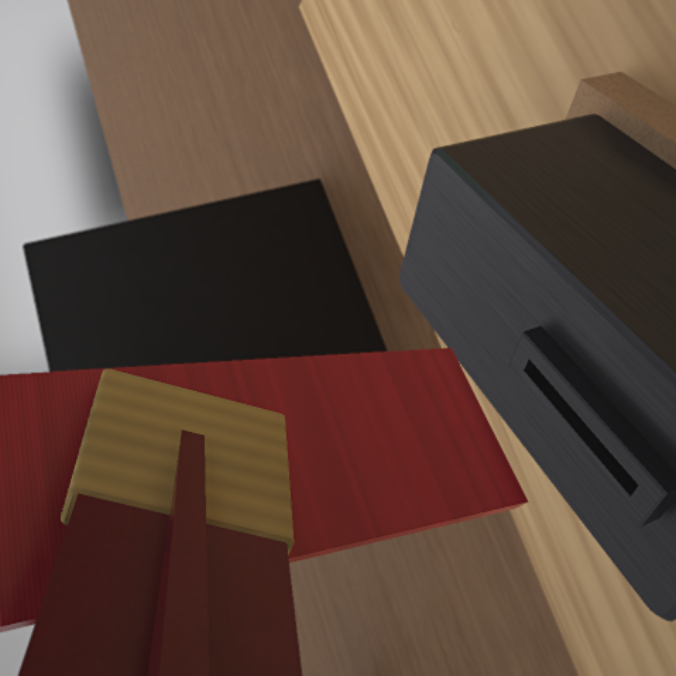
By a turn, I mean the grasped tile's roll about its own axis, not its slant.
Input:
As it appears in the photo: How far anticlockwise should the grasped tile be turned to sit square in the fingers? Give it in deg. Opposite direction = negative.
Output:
20

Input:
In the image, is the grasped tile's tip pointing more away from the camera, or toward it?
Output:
away

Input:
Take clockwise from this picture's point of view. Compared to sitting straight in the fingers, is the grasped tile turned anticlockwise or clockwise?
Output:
clockwise

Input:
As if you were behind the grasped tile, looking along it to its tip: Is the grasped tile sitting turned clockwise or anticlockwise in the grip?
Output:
clockwise
